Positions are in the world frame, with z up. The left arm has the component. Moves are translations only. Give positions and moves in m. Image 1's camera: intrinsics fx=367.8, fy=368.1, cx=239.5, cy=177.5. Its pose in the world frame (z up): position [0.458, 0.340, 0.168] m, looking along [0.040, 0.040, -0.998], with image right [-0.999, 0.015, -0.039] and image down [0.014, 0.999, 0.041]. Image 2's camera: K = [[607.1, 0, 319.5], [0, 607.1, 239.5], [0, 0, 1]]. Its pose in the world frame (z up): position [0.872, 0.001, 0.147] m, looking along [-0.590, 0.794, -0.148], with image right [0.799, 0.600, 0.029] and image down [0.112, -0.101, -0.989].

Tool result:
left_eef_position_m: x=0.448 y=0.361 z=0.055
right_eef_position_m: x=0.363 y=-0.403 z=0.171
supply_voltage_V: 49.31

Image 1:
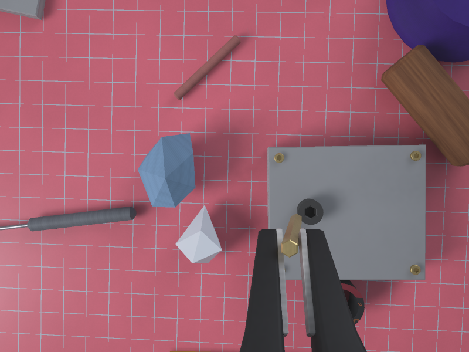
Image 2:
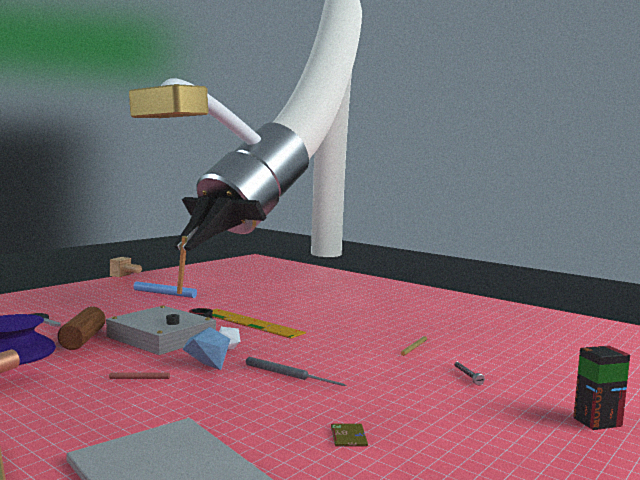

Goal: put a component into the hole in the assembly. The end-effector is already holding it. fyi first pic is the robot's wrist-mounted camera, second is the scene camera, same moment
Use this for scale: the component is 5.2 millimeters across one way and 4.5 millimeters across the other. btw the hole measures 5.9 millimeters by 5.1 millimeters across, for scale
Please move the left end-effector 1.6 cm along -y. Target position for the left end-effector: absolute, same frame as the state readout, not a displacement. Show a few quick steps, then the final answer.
Now at x=0.448 y=0.361 z=0.055
Move by x=0.000 y=-0.016 z=0.000
x: 0.448 + 0.000 = 0.448
y: 0.361 - 0.016 = 0.345
z: 0.055 + 0.000 = 0.055
So: x=0.448 y=0.345 z=0.055
